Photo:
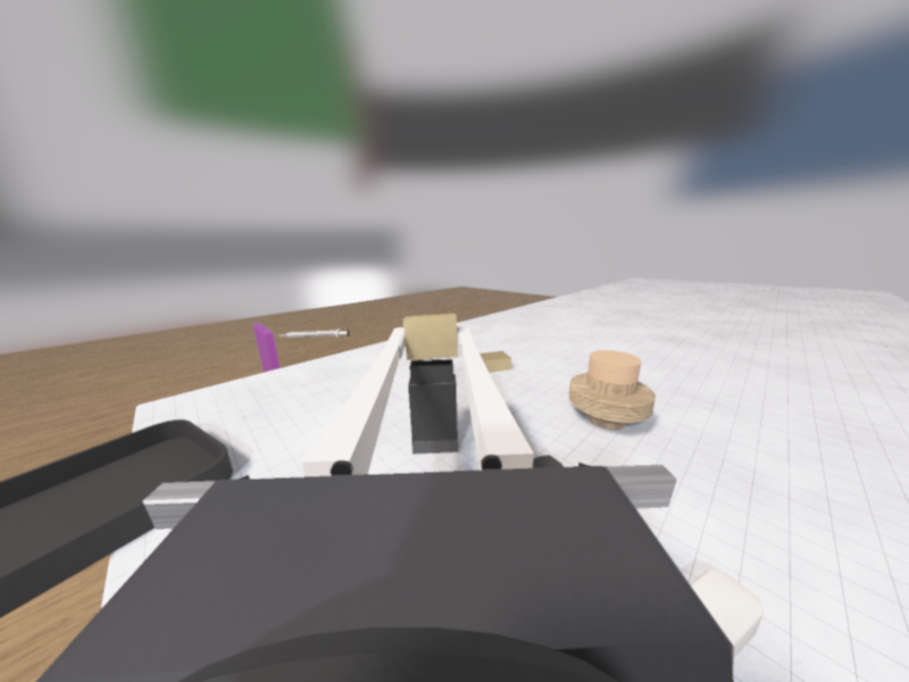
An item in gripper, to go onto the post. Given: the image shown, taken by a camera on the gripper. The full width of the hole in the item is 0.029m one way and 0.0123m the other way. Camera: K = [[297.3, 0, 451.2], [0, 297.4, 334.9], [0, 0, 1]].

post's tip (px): (431,362)
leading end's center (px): (432,356)
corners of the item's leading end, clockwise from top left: (409,355), (457,352), (458,357), (406,360)
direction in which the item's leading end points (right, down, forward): [0.06, 0.98, 0.17]
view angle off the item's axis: 77°
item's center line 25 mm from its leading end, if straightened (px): (431,317)
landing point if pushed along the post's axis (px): (433,363)
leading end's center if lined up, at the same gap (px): (431,355)
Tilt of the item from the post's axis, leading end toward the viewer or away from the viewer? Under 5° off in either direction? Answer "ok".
toward
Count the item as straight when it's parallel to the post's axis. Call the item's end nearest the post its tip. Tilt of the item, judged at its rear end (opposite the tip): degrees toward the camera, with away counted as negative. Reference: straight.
-7°
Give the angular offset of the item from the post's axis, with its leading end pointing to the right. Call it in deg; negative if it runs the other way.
1
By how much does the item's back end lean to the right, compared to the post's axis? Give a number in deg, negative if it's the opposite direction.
-1
